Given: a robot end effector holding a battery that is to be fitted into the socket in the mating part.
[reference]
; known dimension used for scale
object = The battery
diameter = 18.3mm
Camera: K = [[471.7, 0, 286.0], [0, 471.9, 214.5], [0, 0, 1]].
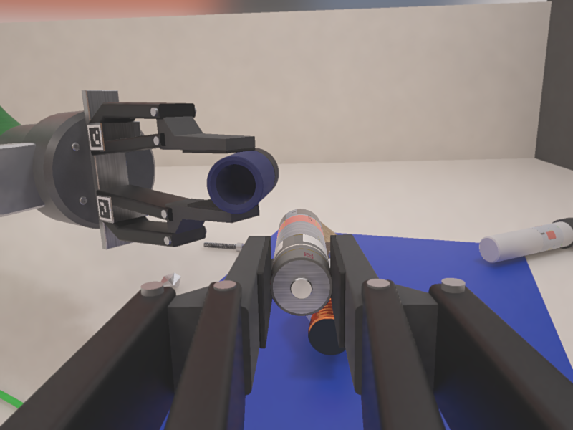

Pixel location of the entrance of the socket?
[234, 185]
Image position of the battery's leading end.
[300, 229]
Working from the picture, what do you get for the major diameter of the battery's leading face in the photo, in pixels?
43
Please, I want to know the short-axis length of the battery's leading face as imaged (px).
41
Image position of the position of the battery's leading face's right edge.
[322, 229]
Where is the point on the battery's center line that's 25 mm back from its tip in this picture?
[300, 246]
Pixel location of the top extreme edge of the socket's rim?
[233, 164]
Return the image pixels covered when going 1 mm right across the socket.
2.1
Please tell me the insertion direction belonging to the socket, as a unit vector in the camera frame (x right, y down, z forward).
[0.16, -0.23, 0.96]
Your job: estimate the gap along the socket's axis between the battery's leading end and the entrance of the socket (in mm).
14
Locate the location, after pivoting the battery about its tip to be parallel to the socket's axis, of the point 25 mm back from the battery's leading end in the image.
[291, 246]
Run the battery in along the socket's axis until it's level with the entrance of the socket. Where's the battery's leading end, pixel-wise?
[304, 221]
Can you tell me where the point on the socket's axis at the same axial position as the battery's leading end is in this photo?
[225, 191]
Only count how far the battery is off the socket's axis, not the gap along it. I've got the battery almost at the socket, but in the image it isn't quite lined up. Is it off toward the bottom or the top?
bottom
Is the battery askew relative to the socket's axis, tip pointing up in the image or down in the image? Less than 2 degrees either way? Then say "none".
none
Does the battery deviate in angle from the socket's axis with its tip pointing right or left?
left
